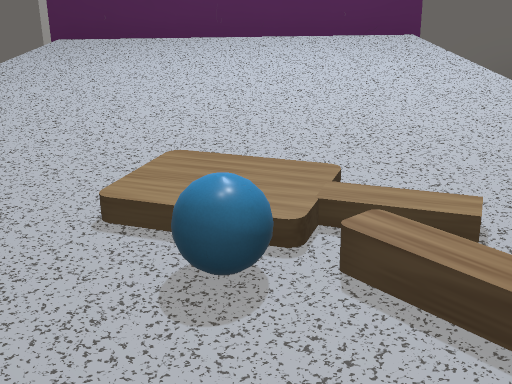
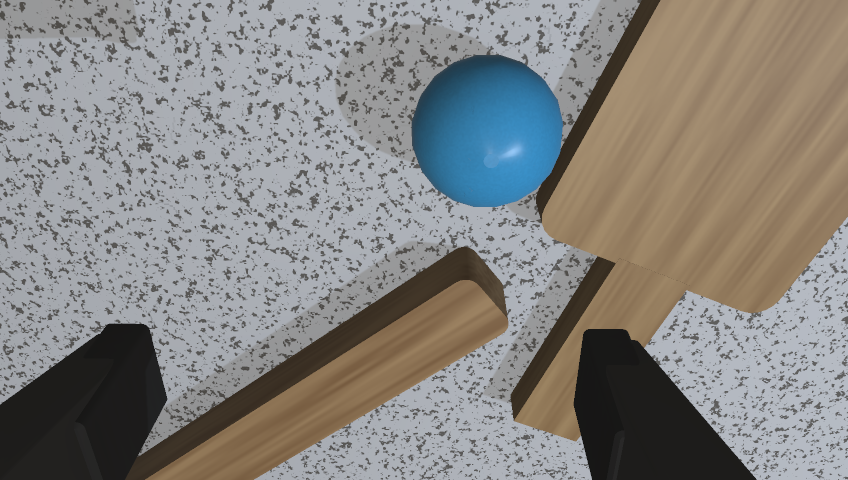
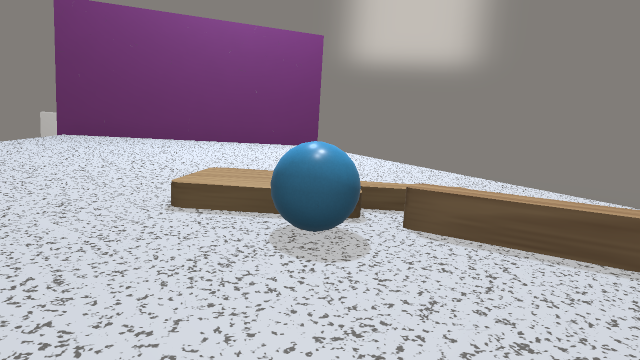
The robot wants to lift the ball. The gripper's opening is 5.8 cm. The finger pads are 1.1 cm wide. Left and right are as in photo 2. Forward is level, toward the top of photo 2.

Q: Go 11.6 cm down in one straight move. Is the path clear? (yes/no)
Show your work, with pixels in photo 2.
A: Path of the gripper's tip: (367, 365) to (407, 108)
Height above the table: 12.3 cm to 0.7 cm
After 8.3 cm, a finger hits the ball at (519, 154).
Answer: no
